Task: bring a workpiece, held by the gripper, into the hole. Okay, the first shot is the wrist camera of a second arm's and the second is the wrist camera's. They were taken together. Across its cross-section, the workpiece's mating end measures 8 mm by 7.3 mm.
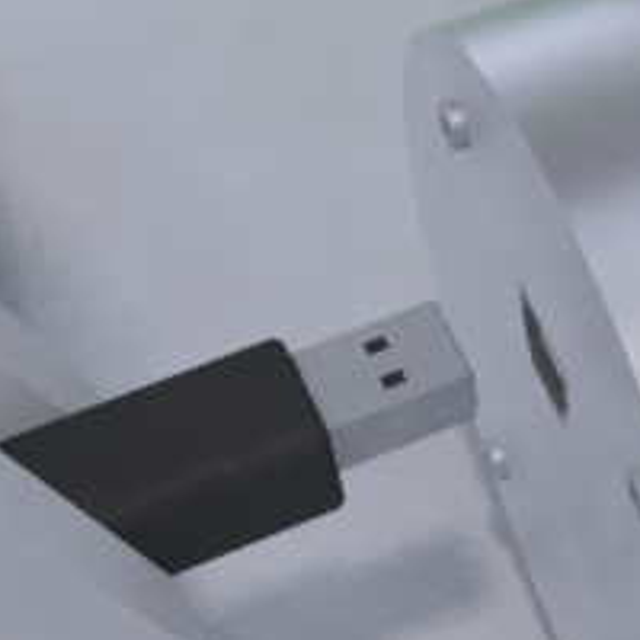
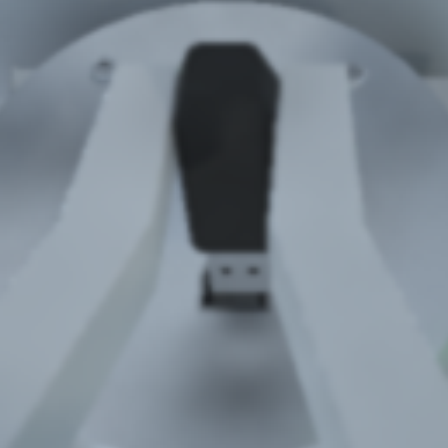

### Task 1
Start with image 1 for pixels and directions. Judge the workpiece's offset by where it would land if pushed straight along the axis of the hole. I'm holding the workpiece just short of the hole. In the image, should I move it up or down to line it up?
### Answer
down

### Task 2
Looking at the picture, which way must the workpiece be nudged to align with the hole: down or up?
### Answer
Down

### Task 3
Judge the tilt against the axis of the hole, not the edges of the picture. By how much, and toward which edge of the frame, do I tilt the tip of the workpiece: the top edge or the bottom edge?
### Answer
2° toward the bottom edge

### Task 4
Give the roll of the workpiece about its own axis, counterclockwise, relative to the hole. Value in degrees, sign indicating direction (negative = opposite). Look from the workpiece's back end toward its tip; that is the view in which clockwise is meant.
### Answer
0
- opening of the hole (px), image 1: (545, 361)
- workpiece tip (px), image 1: (459, 363)
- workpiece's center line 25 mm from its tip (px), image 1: (150, 484)
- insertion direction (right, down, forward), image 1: [0.91, -0.33, 0.25]
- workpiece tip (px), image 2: (243, 267)
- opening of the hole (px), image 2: (234, 281)
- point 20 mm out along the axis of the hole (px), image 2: (230, 205)
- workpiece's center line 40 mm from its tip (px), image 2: (223, 87)
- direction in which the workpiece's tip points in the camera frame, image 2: [0.00, 0.66, 0.76]
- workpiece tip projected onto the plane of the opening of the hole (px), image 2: (244, 290)
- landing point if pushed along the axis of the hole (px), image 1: (537, 336)
